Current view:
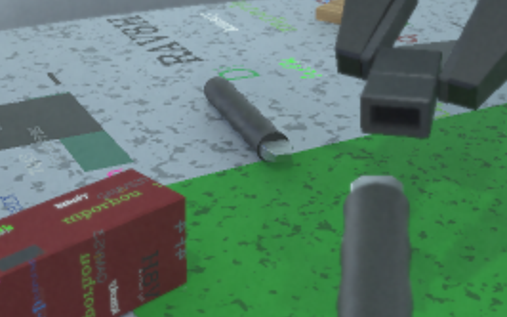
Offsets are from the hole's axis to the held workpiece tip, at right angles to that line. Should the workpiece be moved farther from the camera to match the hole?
No

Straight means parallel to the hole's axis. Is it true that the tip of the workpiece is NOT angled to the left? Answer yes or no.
no
